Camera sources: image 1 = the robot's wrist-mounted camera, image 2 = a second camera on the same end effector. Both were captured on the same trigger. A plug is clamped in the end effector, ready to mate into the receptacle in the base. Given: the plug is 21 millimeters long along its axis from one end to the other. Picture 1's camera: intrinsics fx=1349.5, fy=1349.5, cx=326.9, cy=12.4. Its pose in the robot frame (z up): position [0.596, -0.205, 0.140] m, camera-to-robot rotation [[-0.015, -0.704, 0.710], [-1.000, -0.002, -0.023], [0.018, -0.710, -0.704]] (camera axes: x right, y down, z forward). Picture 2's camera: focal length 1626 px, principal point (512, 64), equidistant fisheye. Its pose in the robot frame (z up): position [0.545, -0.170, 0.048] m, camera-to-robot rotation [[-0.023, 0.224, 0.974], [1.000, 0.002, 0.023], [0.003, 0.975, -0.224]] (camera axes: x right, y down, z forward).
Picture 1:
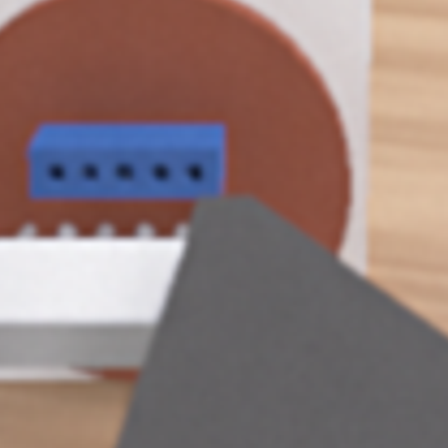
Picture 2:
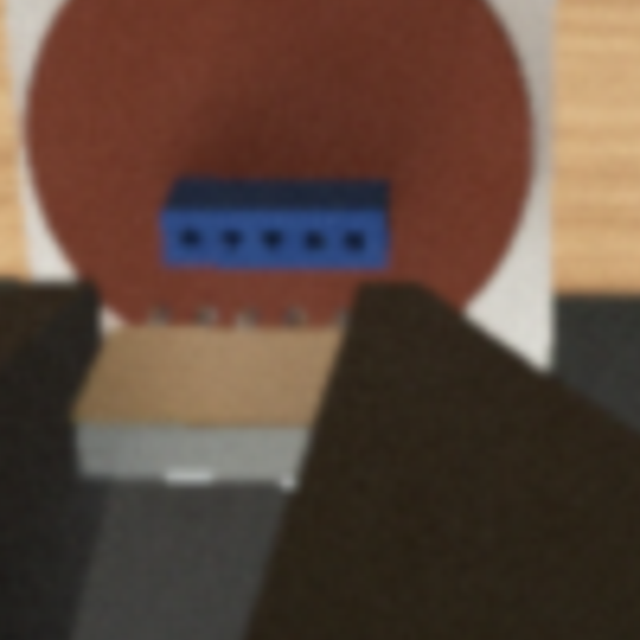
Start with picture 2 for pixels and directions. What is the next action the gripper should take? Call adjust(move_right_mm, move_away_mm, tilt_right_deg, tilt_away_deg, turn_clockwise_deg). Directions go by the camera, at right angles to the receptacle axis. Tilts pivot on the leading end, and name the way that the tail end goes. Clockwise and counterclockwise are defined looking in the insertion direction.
adjust(0.1, 0.1, 0, 0, 0)

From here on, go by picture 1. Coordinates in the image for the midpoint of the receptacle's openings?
(125, 173)

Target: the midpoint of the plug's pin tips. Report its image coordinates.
(106, 233)

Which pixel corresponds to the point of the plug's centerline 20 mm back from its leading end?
(71, 339)

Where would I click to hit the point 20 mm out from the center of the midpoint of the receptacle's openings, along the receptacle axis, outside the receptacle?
(96, 256)

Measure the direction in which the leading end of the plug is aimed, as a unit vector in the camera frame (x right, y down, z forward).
[-0.02, -0.25, 0.97]

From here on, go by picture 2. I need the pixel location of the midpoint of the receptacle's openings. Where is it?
(273, 239)

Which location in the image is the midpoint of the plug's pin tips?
(250, 313)

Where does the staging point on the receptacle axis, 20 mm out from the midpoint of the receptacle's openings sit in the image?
(242, 348)

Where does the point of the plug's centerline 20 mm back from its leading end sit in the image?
(212, 447)

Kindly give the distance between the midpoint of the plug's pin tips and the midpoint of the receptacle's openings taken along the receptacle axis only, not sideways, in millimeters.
14.5 mm

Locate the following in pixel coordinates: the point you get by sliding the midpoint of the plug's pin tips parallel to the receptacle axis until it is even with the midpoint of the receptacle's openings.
(271, 238)

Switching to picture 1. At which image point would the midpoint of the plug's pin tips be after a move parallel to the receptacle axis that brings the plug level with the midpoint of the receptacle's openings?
(125, 175)
